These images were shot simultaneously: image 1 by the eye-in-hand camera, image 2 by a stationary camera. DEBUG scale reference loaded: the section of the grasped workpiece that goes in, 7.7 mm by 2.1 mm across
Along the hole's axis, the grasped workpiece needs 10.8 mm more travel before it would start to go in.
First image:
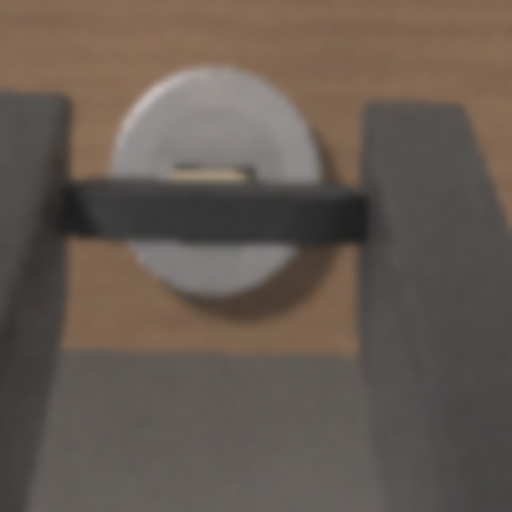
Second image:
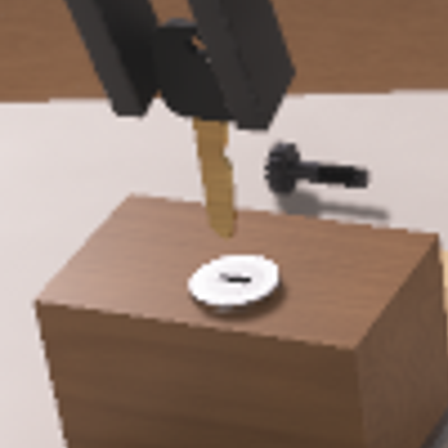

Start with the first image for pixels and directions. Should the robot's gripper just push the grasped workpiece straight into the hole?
Yes. It's lined up and straight, so push it straight in.
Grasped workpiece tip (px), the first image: (215, 182)
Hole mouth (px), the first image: (215, 179)
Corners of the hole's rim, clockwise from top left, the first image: (175, 164), (256, 166), (255, 194), (174, 192)
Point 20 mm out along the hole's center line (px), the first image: (214, 189)
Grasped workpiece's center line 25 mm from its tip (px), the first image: (214, 197)
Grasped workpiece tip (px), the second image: (228, 236)
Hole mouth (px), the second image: (234, 279)
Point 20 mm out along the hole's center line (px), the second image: (222, 200)
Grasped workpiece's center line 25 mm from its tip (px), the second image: (212, 134)
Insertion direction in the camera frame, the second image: [0.12, 0.71, 0.69]
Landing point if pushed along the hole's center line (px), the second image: (235, 278)
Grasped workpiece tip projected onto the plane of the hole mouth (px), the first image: (215, 177)
